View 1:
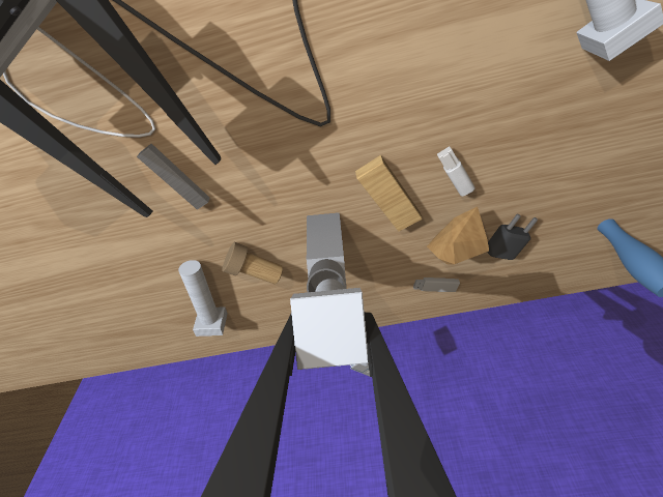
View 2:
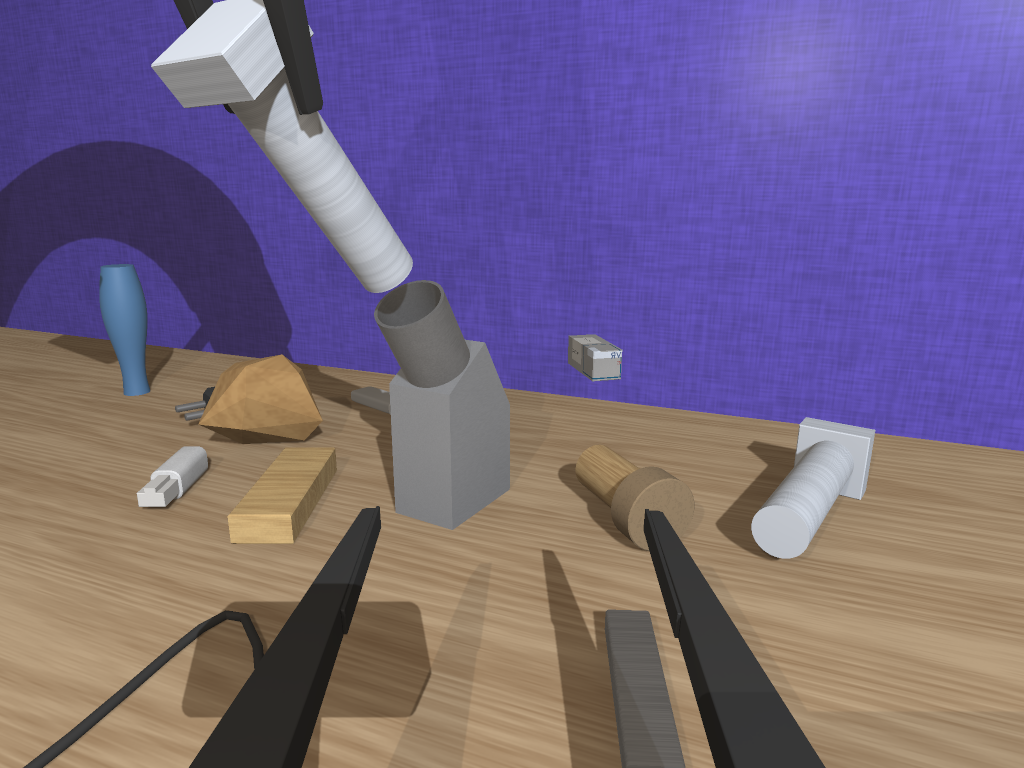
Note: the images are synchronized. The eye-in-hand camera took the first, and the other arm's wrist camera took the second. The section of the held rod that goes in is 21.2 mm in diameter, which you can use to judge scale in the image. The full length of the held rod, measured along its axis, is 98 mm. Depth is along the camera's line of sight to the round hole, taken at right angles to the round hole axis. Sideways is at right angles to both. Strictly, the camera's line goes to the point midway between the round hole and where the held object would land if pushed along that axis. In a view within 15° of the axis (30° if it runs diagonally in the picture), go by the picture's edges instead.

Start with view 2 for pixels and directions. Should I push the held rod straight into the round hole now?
Not yet. Tilt the held rod's rear end 7° to the right and 5° away from the viewer, pivoting on its leading end. Move the held rod 2 mm to the right and 3 mm toward the viewer. Then guide it straight in.
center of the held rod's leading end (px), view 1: (330, 293)
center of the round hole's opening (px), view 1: (326, 287)
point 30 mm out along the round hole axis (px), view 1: (325, 301)
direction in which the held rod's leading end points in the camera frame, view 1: [0.00, -0.04, 1.00]
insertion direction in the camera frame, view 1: [0.01, -0.19, 0.98]
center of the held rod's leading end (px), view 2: (387, 271)
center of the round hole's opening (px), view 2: (408, 303)
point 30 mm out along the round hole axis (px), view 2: (378, 240)
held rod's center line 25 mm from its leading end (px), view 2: (353, 222)
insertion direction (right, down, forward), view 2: [0.27, 0.69, 0.67]
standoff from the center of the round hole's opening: 15 mm
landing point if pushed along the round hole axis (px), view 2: (402, 302)
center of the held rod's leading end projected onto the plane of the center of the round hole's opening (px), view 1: (330, 287)
